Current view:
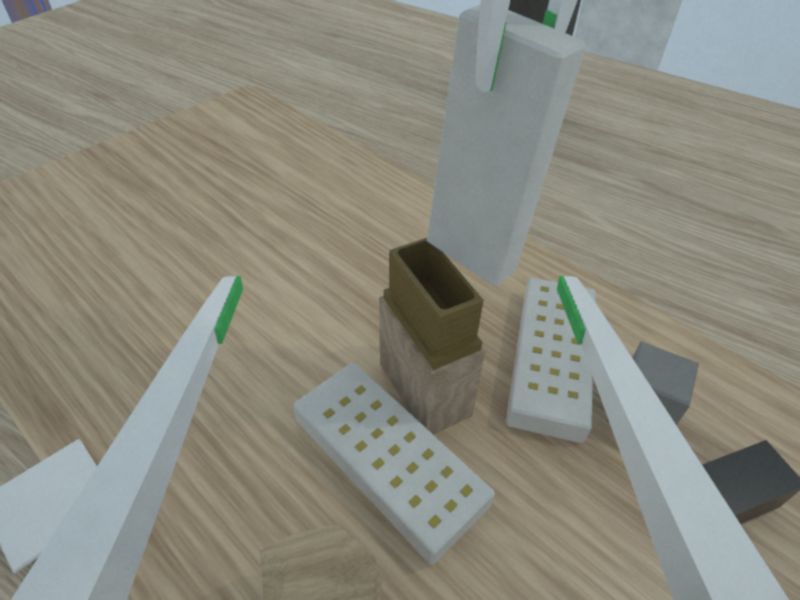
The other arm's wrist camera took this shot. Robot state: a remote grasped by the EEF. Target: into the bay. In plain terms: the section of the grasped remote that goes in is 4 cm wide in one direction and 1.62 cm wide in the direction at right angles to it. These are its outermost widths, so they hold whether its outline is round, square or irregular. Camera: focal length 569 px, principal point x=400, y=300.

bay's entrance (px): x=434, y=273
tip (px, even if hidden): x=470, y=256
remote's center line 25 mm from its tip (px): x=480, y=211
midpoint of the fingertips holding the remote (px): x=511, y=83
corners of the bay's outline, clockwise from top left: x=395, y=250, x=428, y=239, x=477, y=297, x=441, y=311
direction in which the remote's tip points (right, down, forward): [-0.08, 0.68, 0.73]
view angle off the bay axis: 46.3°
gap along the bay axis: 1 mm
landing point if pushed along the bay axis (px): x=469, y=258
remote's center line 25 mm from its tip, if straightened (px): x=476, y=210
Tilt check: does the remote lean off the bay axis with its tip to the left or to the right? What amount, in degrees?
left, 3.2°
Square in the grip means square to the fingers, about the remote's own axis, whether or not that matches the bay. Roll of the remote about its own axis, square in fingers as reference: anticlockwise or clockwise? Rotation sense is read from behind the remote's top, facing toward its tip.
anticlockwise
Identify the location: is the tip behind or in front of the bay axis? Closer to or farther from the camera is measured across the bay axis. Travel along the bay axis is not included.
behind
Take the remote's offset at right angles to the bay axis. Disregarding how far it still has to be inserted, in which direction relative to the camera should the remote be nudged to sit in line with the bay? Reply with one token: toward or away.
toward
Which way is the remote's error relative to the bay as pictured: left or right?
Right
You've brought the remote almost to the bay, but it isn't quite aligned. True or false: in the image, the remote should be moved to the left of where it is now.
True
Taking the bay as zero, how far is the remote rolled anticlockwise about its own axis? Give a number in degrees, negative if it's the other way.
18.3
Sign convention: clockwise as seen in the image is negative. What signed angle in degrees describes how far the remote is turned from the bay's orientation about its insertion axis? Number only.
18.3
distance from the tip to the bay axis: 19 mm
